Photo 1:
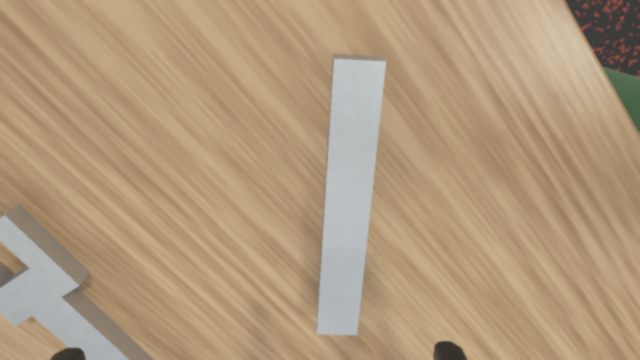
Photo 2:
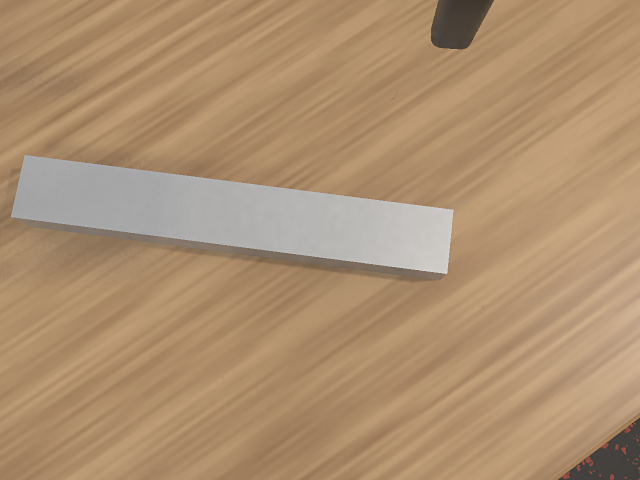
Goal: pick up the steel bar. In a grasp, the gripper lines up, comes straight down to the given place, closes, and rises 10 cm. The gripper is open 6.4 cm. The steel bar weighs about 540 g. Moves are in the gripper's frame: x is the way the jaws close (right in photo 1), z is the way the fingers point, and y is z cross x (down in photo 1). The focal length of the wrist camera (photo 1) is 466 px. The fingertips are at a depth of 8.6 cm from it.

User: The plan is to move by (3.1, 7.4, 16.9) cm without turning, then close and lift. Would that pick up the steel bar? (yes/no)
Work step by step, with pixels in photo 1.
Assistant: Open fingertips: (294, 237) and (404, 235)
Their height above the table: 0.7 cm
Way in: clear.
The fingers overlap it by 1.0 cm from their tips.
Width at the pads: 2.4 cm
Once gripped, the pads press on it head-on.
Weight: about 540 g
Center of mass: (345, 208), 1.9 cm horizontally from the middle of where it's gripped
The pads can hold that.
Answer: yes
